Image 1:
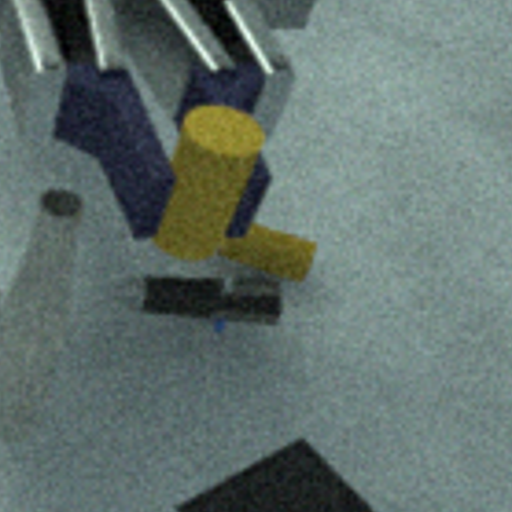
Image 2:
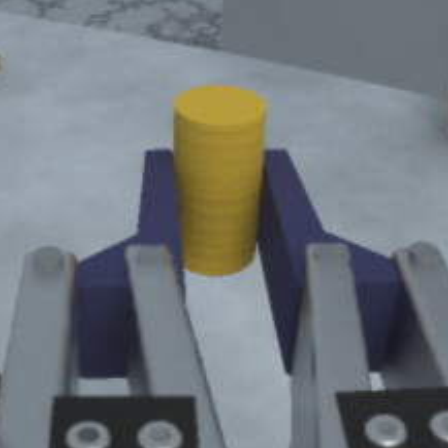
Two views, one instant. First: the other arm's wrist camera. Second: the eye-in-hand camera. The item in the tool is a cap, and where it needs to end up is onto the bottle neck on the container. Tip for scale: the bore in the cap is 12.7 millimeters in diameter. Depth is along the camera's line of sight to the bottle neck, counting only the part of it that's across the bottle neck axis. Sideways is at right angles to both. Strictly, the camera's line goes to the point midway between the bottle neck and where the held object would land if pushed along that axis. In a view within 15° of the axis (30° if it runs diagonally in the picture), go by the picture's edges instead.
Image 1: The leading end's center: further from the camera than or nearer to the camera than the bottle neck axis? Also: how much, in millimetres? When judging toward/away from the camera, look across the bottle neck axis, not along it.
13.6 mm nearer
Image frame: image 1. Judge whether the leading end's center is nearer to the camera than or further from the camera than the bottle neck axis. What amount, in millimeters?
13.6 mm nearer
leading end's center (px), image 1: (183, 235)
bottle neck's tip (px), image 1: (61, 203)
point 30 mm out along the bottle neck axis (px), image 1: (83, 110)
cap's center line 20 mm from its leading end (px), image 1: (208, 170)
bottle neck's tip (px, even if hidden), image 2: (333, 388)
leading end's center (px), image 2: (213, 252)
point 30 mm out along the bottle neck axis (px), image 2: (360, 252)
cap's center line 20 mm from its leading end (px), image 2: (218, 161)
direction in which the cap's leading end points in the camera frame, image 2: [0.04, 0.86, 0.51]
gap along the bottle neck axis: 12.9 mm
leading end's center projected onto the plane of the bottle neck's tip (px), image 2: (209, 305)
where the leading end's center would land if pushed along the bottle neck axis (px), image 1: (168, 273)
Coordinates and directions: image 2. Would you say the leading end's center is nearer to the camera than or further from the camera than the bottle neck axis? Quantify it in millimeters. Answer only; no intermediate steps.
19.9 mm further
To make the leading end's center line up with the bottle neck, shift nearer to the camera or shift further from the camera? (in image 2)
nearer
